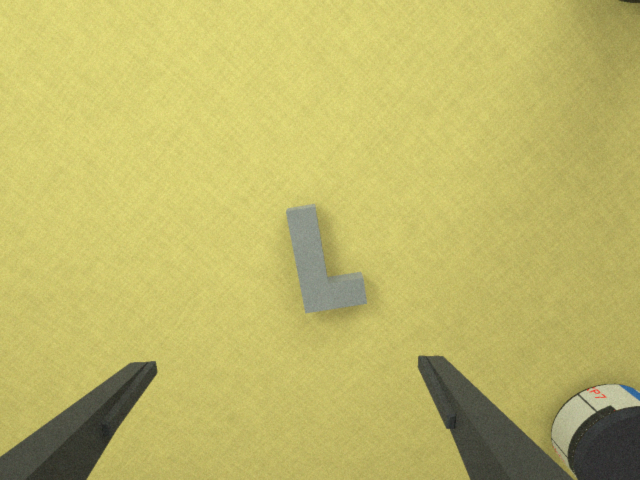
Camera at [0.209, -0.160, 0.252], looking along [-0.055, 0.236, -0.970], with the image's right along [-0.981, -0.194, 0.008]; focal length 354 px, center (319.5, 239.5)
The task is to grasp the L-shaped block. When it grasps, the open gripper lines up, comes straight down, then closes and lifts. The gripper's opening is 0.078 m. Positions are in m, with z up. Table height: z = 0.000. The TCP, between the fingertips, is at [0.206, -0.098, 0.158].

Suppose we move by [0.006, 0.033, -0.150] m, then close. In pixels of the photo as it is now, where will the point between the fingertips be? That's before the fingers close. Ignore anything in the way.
[288, 282]

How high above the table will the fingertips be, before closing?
0.008 m

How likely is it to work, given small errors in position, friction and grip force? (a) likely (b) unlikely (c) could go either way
b

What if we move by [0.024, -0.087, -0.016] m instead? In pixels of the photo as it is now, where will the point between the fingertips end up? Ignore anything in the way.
[261, 46]

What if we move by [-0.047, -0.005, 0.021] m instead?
[474, 427]

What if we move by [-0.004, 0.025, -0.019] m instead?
[289, 395]

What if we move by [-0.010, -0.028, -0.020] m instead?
[334, 263]
